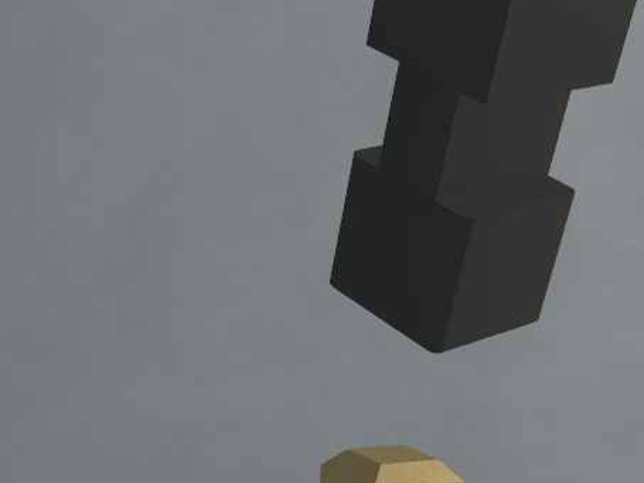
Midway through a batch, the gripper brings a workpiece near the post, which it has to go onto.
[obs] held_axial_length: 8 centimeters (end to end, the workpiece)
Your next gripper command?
Tilt the workpiece's rear end 8° to the left and 20° away from the viewer, pivoting on its leading end. Turn it 15° clockwise, as seen from its rear end. Shift the workpiece 3.2 mm to the left and 8.0 mm toward the viewer. Then slide it straight on.

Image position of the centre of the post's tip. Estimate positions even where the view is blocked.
x=392, y=454

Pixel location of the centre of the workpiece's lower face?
x=433, y=302

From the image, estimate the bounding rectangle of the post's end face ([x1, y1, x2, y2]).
[347, 444, 438, 464]

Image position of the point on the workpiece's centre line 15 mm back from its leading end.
x=465, y=168

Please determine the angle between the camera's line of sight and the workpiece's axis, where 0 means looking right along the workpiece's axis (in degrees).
63°

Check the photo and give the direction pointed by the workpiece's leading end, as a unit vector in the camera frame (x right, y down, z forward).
[-0.15, 0.82, 0.55]

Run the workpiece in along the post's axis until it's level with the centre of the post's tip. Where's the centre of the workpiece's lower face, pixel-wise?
x=424, y=438
